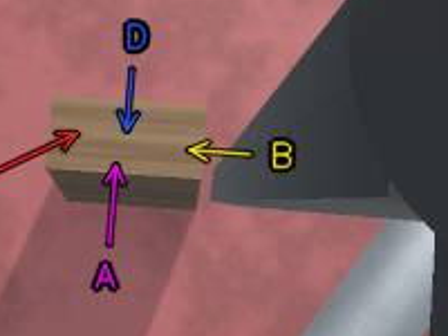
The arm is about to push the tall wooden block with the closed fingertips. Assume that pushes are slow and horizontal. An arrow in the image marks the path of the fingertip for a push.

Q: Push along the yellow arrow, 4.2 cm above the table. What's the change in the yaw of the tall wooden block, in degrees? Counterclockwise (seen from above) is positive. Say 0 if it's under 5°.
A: 0
